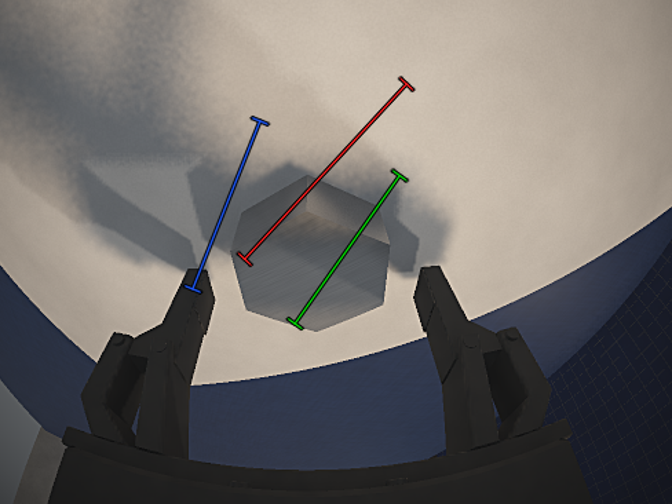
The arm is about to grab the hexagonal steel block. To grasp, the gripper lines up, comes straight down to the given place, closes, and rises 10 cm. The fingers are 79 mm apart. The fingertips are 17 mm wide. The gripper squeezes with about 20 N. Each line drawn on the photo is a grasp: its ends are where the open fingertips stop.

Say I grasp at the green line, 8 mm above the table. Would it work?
Yes.
